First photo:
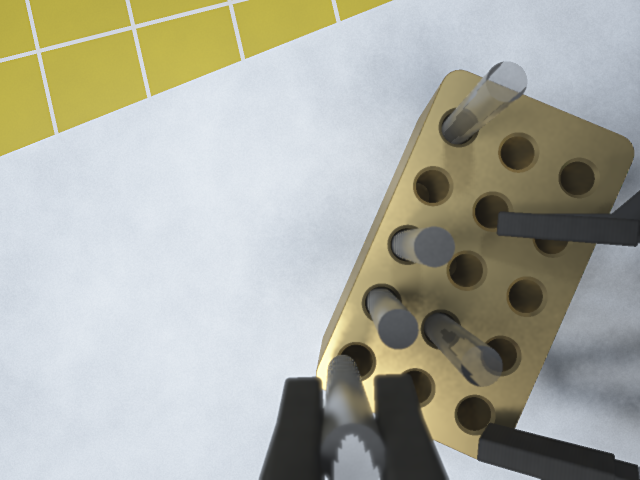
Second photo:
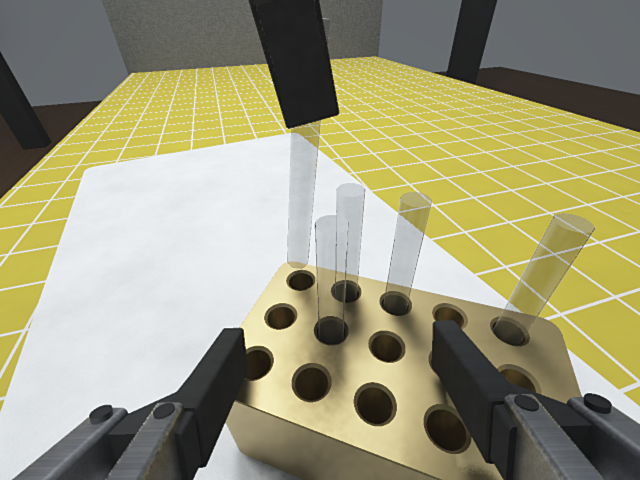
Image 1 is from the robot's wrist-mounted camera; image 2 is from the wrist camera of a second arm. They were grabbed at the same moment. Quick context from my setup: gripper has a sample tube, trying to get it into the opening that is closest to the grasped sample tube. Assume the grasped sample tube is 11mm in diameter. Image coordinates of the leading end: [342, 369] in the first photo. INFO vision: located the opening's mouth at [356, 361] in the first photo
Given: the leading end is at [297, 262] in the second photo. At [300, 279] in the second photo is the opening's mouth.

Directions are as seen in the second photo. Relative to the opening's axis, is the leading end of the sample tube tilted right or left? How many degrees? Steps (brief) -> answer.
Leading end at [297, 262]
50 mm back along its center line: [302, 172]
If it were straight, that would be at [289, 171]
The difference has a component of 13.0 px right
At about 2.42 px/mm, that's 13.0 / 2.42 = 5.4 mm
Its back end leans asin(5.4 / 50) = 6° that way, so its leading end points left
So: Left, 6°
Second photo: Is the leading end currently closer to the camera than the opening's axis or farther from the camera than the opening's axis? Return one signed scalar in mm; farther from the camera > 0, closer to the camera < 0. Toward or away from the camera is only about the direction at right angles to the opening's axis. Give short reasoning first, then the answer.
The second photo: leading end at [297, 262], opening at [300, 279]
The first photo: leading end at [342, 369], opening at [356, 361]
Let g be the gap along the axis, d the offset away from the second photo's camera, and s the offset to the right in the second photo
s ≈ -0.9 mm
In the second photo it looks 9.2 mm out along the axis: 0.71 g + 0.71 d = 9.2
In the first photo it looks -5.4 mm across the axis (right is positive): -1.0 d + 0.08 s = -5.4
Solving: g = 7.6 mm, d = 5.3 mm
So: 5.3
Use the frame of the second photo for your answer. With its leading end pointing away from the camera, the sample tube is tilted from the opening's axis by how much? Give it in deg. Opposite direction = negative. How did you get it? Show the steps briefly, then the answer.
Leading end at [297, 262]
50 mm back along its center line: [302, 172]
If it were straight, that would be at [289, 171]
The difference has a component of 1.1 px closer to the camera
At about 1.05 px/mm, that's 1.1 / 1.05 = 1.0 mm
Its back end leans asin(1.0 / 50) = 1° that way, so its leading end points farther from the camera
So: 1
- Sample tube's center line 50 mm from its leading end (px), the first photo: [345, 396]
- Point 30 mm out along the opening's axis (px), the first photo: [358, 384]
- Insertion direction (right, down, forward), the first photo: [0.04, 0.01, 1.00]
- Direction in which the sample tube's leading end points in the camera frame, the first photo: [0.03, 0.12, 0.99]
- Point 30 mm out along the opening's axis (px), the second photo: [297, 233]
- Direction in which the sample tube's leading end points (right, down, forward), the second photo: [-0.09, 0.78, 0.62]
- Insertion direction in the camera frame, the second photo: [0.02, 0.79, 0.61]
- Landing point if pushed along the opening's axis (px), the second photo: [298, 272]
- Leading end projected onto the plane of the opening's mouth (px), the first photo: [342, 364]
